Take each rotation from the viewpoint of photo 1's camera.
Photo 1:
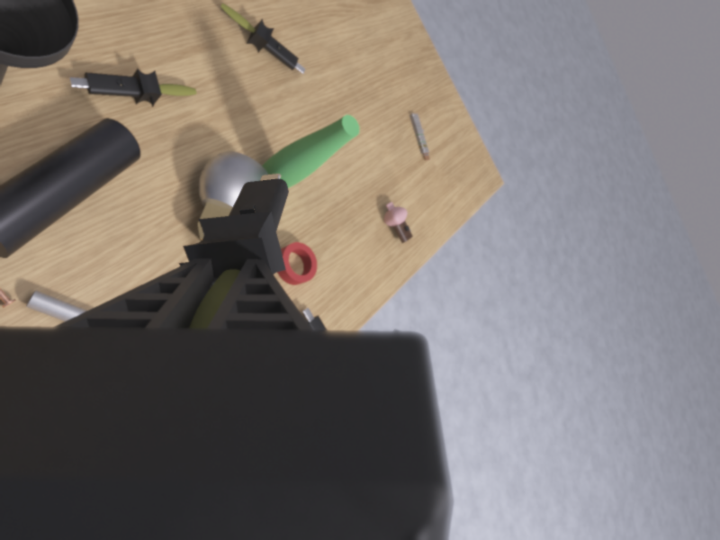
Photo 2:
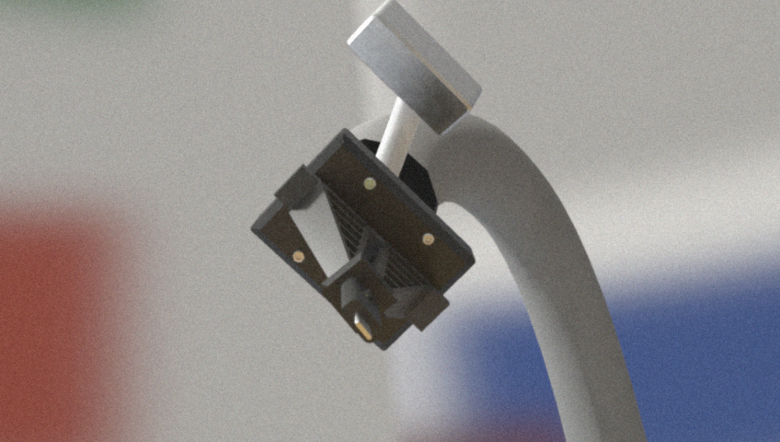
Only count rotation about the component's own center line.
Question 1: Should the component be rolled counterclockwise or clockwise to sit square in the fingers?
clockwise
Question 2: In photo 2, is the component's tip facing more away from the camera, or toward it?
toward
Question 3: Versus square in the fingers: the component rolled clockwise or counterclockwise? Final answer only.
counterclockwise
